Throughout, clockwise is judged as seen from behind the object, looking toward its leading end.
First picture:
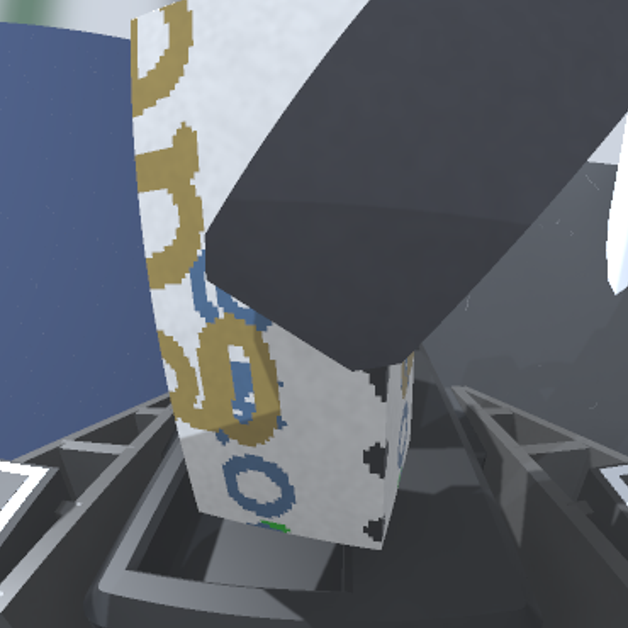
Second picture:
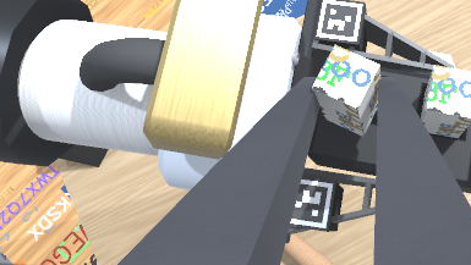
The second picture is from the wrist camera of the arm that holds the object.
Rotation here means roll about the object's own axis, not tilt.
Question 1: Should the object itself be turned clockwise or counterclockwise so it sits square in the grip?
counterclockwise
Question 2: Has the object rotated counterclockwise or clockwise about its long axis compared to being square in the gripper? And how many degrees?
clockwise, 25°
